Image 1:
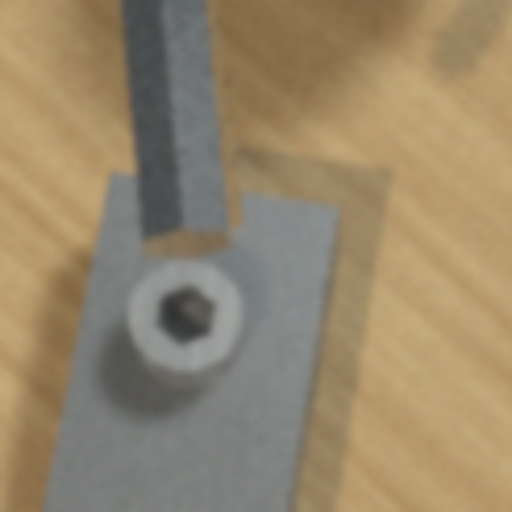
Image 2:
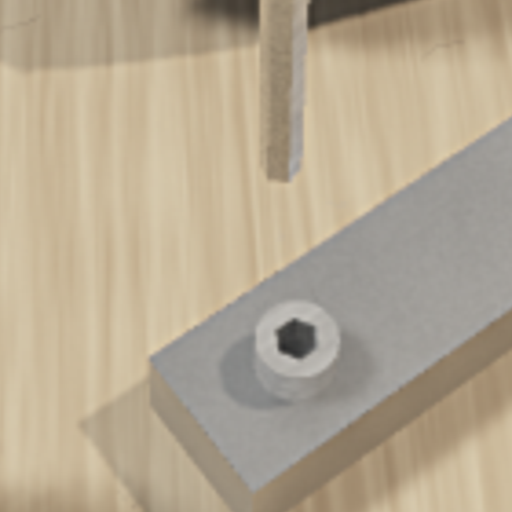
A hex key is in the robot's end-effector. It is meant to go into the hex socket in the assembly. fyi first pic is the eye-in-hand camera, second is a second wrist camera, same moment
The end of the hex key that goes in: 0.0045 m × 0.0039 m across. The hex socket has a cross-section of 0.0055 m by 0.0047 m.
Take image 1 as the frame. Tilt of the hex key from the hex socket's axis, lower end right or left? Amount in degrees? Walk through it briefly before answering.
Lower end at [216, 214]
30 mm back along its center line: [193, 70]
If it were straight, that would be at [193, 80]
The difference has a component of 0.0 px left
At about 15.29 px/mm, that's 0.0 / 15.29 = 0.0 mm
Its upper end leans asin(0.0 / 30) = 0° that way
Final answer: 0°
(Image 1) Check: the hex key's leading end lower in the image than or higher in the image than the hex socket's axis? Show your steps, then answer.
Lower end at [216, 214], hex socket at [185, 314]
Gap along the axis ≈ 32.3 mm
Pushed straight in, it lands at [235, 321]
Its miss has a component of 7.6 px down in the image
Scale that way ≈ 11.13 px/mm
Offset = 7.6 / 11.13 = 0.7 mm
Final answer: Lower
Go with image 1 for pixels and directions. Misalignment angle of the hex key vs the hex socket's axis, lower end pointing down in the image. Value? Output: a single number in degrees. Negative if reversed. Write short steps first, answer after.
Lower end at [216, 214]
30 mm back along its center line: [193, 70]
If it were straight, that would be at [193, 80]
The difference has a component of 10.2 px up in the image
At about 14.4 px/mm, that's 10.2 / 14.4 = 0.7 mm
Its upper end leans asin(0.7 / 30) = 1° that way, so its lower end points down in the image
Final answer: 1
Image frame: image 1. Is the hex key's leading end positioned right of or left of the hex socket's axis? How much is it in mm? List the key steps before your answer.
Lower end at [216, 214], hex socket at [185, 314]
Gap along the axis ≈ 32.3 mm
Pushed straight in, it lands at [235, 321]
Its miss has a component of 49.6 px right
Scale that way ≈ 11.46 px/mm
Offset = 49.6 / 11.46 = 4.3 mm
Final answer: 4.3 mm right
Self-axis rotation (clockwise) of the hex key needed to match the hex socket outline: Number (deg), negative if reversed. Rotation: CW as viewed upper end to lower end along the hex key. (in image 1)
16
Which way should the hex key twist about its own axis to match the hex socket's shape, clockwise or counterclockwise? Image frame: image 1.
Clockwise
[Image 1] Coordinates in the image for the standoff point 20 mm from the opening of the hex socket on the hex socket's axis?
[170, 251]
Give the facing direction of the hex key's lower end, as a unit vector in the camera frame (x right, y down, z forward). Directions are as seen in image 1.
[0.08, 0.35, 0.93]
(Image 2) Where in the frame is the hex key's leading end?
[280, 167]
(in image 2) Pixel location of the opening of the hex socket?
[297, 338]
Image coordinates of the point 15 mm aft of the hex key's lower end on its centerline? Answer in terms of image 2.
[282, 88]
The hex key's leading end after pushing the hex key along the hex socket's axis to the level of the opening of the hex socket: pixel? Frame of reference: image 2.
[273, 312]
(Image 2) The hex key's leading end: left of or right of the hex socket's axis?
Left
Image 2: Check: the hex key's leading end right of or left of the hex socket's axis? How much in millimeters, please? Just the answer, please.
2.9 mm left
